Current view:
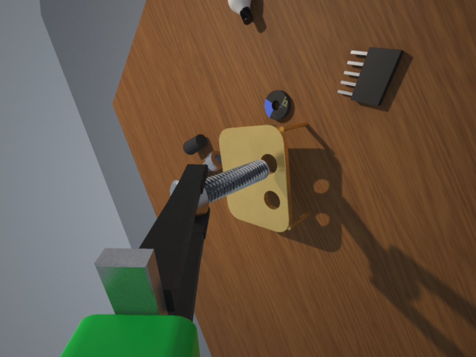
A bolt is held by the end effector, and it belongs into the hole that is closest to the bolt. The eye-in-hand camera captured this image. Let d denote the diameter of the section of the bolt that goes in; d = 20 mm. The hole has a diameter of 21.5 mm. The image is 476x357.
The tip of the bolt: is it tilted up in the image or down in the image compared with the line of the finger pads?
Down
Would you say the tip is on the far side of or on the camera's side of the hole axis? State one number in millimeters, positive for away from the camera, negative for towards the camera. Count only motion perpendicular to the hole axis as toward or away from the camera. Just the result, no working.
-4
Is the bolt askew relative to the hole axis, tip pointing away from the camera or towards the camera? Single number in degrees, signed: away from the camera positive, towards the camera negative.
-2
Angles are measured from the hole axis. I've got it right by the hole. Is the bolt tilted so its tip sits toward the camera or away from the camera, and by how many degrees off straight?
Tip toward the camera, 2°
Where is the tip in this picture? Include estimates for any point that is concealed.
[261, 169]
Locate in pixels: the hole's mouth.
[268, 164]
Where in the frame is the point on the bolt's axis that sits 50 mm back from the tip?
[222, 184]
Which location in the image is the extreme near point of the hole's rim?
[276, 161]
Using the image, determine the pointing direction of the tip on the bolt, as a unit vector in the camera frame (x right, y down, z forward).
[0.72, -0.29, 0.63]
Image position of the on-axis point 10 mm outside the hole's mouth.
[262, 166]
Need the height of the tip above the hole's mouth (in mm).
17 mm
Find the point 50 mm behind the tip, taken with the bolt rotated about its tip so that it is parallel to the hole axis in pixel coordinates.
[223, 183]
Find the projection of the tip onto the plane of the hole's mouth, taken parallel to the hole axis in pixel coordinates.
[272, 165]
